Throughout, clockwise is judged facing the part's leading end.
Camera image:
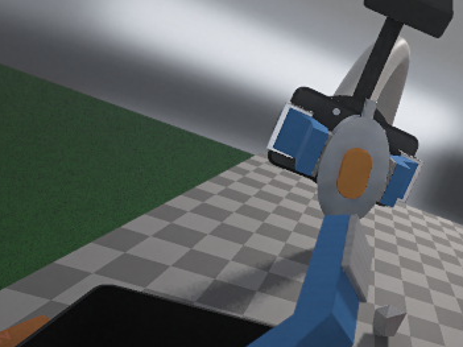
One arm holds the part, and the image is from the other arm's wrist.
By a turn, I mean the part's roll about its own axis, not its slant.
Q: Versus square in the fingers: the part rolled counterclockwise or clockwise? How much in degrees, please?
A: counterclockwise, 8 deg
